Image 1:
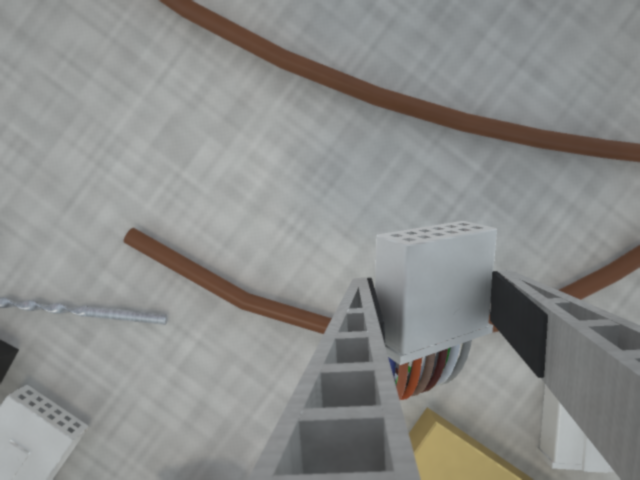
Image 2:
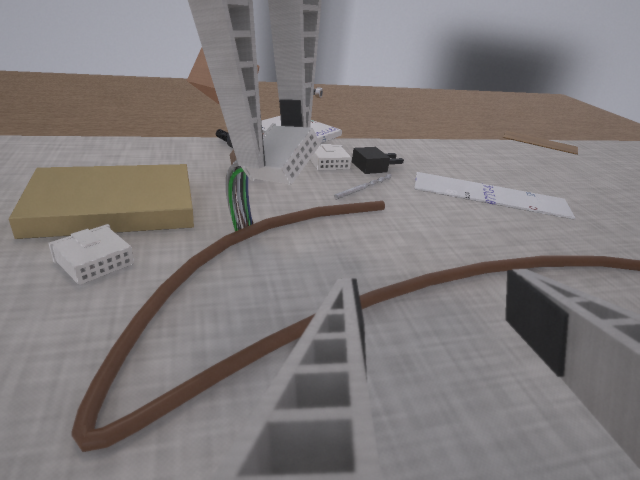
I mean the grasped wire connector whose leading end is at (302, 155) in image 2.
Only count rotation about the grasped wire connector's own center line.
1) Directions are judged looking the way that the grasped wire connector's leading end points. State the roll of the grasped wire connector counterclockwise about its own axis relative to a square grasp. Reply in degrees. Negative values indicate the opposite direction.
-31.6

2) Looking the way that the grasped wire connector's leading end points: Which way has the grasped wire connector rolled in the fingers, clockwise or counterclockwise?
clockwise
